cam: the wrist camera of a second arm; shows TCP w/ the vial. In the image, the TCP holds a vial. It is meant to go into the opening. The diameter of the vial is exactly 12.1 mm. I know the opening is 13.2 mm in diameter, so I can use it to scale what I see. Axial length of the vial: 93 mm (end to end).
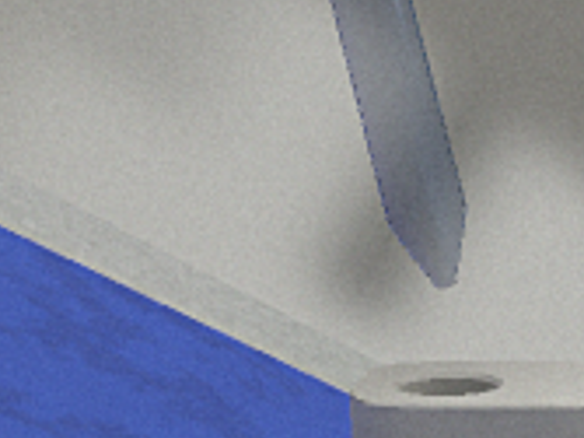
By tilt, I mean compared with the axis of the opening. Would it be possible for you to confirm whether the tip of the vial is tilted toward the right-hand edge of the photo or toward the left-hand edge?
It is tilted toward the right-hand edge.

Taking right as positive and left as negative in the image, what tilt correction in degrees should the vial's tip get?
-13°

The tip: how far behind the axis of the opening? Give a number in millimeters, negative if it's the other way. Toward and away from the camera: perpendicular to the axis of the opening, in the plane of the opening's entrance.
+21

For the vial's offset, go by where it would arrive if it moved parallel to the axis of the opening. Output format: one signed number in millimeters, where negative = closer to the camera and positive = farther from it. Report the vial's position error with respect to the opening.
21

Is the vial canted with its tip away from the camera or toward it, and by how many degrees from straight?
Tip toward the camera, 26°

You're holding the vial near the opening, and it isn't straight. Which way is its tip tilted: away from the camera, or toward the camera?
toward

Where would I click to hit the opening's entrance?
(448, 383)

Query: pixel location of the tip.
(445, 285)

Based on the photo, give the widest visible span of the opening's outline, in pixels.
101 px

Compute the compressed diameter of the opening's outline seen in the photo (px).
22 px

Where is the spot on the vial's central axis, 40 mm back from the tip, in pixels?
(380, 37)

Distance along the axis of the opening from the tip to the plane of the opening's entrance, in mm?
10 mm

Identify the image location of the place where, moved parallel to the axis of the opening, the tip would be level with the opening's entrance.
(447, 353)

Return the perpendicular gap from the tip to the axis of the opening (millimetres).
21 mm
